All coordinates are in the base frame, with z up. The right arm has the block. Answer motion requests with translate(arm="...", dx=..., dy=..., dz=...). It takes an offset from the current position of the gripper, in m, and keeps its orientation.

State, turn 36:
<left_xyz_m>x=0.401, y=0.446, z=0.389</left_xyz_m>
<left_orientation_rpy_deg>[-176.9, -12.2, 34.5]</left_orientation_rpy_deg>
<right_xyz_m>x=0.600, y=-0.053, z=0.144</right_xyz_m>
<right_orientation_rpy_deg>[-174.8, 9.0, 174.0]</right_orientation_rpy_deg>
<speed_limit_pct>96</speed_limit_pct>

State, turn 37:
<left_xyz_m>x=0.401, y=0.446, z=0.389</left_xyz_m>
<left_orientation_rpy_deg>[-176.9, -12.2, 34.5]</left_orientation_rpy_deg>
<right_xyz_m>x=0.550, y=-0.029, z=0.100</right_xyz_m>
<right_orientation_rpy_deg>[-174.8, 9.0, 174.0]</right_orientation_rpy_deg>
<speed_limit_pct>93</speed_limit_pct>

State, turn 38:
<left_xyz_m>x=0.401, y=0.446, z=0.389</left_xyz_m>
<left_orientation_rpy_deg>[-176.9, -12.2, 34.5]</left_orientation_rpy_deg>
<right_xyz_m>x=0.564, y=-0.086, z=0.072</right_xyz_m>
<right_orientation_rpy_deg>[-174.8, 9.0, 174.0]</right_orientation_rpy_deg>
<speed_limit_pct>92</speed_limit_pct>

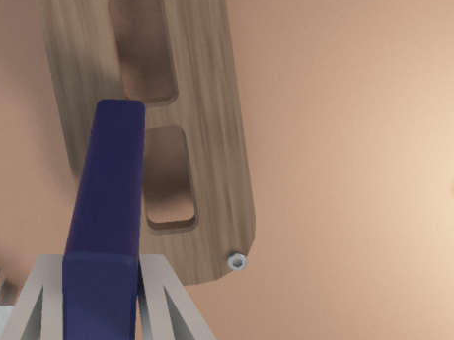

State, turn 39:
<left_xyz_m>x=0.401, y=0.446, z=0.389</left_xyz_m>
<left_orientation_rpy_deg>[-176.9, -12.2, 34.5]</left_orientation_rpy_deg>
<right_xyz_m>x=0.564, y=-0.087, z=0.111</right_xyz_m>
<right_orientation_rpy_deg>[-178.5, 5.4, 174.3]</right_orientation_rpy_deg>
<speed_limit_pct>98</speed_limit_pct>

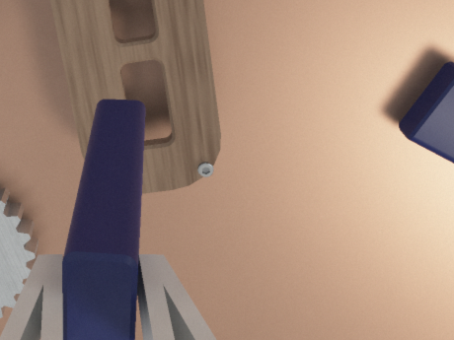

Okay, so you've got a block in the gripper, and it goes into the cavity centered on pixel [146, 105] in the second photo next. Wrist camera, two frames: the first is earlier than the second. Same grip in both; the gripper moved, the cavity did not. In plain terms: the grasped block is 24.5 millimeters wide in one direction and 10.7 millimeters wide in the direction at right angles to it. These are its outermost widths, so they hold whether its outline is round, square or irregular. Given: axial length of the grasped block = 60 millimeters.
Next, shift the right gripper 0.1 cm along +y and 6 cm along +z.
translate(arm="right", dx=0.000, dy=0.001, dz=0.060)
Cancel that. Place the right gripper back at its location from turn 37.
translate(arm="right", dx=-0.014, dy=0.058, dz=-0.011)
